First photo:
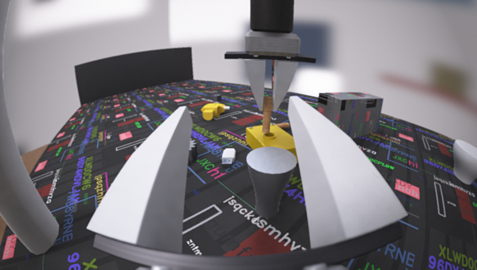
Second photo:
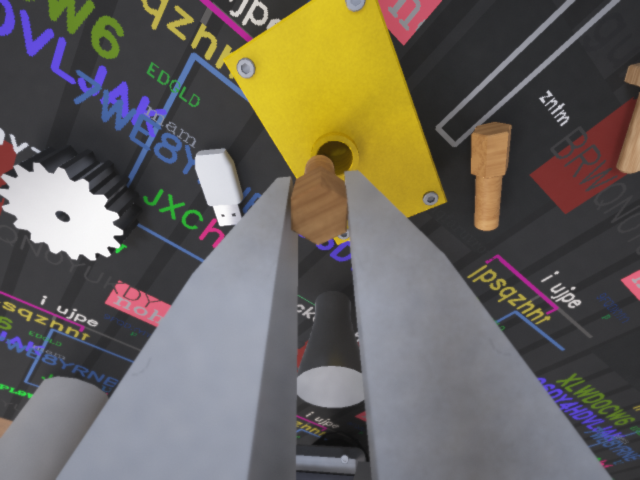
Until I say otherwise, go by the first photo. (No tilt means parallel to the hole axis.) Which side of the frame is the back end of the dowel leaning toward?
Right
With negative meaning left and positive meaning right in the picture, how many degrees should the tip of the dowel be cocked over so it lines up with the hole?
1.9°
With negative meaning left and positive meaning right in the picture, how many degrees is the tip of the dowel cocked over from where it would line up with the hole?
-1.9°
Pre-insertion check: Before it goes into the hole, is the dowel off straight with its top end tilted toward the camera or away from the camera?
Its top end is tilted 11.9° away from the camera.
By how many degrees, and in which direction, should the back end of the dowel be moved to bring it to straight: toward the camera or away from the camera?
11.9°, toward the camera
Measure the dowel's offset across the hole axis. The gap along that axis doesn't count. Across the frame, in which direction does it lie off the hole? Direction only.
left
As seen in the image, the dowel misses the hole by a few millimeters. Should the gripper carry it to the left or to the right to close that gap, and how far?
To the right, 5.1 mm
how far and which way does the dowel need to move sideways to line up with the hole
5.1 mm right
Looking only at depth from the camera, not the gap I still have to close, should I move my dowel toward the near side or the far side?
Toward the far side.
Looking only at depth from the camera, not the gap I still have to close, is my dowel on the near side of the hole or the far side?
It's on the near side.
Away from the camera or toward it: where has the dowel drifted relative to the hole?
Toward it
